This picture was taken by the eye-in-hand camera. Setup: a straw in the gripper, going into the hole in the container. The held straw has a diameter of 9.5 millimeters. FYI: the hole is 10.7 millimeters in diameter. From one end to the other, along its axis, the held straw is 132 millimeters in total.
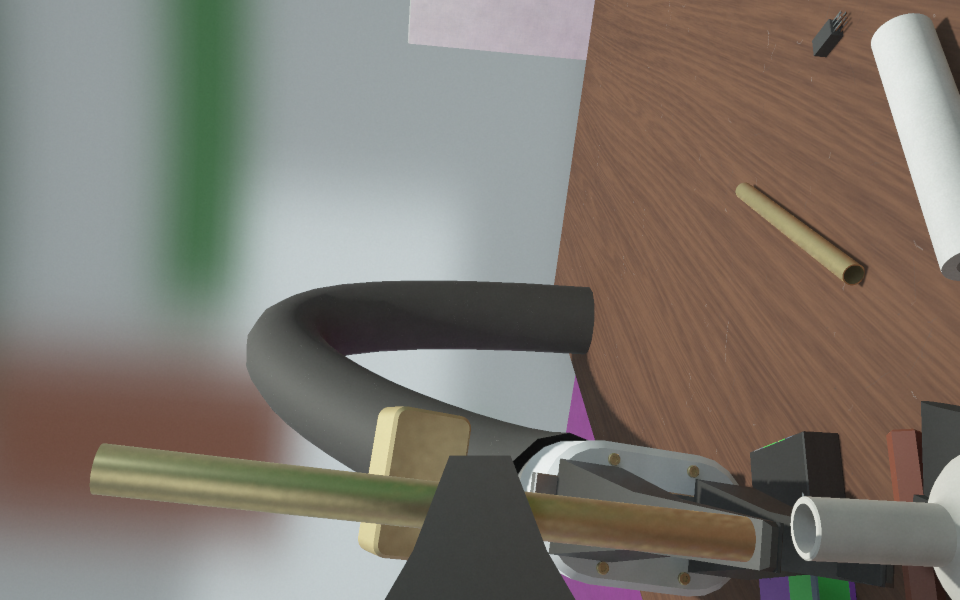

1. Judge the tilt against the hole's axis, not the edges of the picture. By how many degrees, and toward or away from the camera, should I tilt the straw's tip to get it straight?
6.1 degrees, toward the camera.
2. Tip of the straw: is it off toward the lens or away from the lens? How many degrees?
Away from the lens, 6.1°
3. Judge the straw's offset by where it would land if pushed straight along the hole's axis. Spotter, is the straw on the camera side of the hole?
Yes
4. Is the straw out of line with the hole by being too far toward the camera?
Yes
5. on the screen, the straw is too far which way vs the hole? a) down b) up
a
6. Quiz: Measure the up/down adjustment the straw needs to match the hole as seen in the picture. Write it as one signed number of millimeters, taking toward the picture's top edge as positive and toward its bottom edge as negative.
+2.9 mm
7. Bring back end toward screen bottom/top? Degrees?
Toward screen bottom, 3.1°
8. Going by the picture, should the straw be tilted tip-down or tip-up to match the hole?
tip-up
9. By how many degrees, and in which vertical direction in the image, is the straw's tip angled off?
3.1° down
